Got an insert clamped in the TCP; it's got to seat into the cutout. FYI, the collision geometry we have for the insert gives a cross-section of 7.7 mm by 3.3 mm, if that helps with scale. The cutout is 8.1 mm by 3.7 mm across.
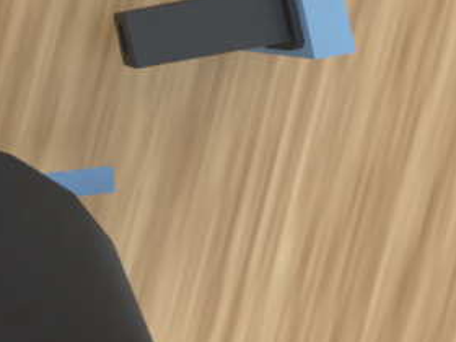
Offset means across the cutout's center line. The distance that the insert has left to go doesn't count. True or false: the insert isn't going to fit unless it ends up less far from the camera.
True

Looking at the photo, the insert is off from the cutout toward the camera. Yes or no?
No

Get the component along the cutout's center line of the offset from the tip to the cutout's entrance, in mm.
8.3 mm

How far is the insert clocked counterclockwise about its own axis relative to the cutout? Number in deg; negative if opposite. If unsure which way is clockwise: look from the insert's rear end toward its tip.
-22

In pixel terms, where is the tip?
[112, 179]

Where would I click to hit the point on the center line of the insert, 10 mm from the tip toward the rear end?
[70, 183]

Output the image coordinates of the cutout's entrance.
[123, 40]

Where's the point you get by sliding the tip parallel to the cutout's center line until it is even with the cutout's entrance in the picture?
[146, 173]

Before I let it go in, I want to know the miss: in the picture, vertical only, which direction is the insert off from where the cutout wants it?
Down

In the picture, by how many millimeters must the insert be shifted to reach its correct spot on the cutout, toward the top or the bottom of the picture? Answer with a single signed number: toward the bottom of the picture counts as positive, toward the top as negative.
-31.3 mm
